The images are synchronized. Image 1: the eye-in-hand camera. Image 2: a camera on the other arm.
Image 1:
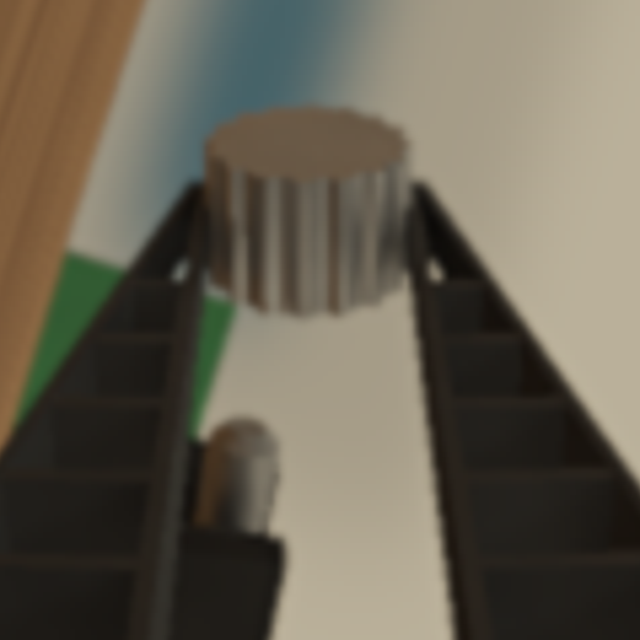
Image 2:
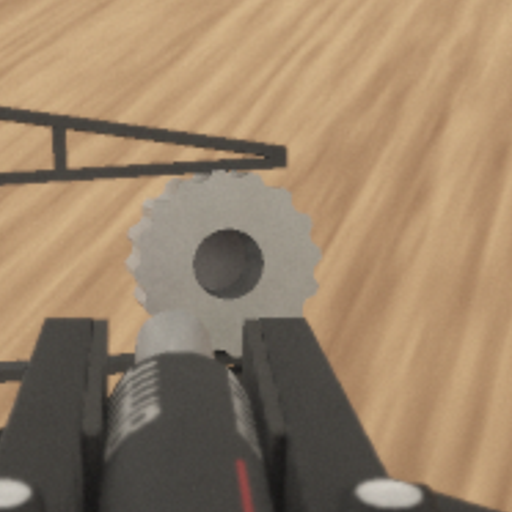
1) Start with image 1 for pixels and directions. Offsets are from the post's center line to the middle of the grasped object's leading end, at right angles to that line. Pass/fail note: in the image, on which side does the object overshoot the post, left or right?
Right
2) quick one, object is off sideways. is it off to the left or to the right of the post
to the right
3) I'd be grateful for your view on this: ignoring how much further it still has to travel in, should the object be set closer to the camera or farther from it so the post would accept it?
closer
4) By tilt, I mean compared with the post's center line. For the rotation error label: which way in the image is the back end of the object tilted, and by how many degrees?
Left, 10.5°
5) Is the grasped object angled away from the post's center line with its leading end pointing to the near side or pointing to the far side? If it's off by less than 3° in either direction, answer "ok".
far side
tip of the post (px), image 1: [247, 426]
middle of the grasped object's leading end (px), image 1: [308, 271]
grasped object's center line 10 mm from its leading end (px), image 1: [308, 194]
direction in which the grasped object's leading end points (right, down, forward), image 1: [-0.03, 0.94, 0.33]
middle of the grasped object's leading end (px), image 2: [228, 264]
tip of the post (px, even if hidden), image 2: [173, 340]
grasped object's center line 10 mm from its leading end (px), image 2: [217, 259]
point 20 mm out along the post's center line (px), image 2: [169, 291]
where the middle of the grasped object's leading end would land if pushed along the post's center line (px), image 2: [237, 305]
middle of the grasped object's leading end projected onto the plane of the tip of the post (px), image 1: [280, 403]
